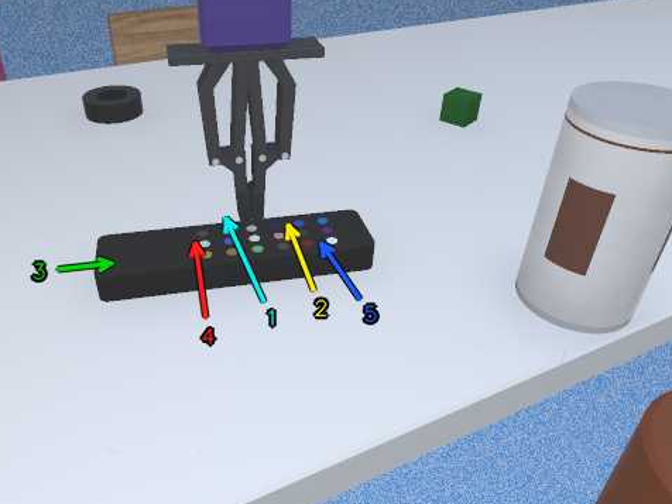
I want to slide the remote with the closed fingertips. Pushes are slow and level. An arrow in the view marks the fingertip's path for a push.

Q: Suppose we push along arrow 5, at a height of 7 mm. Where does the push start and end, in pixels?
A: From [359, 298] to [321, 243]

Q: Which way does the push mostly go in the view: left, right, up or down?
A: up

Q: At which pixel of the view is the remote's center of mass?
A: [236, 252]

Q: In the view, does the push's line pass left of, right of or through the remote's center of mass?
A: Right of it

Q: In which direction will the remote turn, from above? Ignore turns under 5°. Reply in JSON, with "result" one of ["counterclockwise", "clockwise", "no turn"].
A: {"result": "counterclockwise"}
